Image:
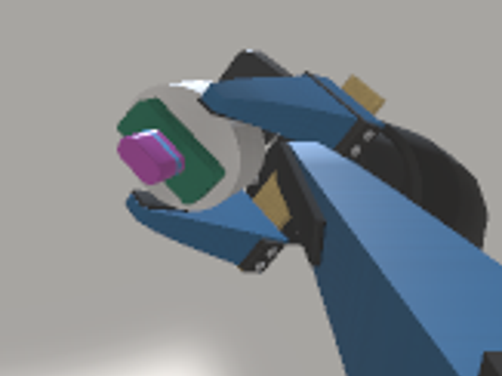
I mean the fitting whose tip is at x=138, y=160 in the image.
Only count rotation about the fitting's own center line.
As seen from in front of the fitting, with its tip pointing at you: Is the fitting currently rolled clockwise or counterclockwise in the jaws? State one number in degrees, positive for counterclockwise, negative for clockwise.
-7

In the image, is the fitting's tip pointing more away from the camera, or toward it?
Toward
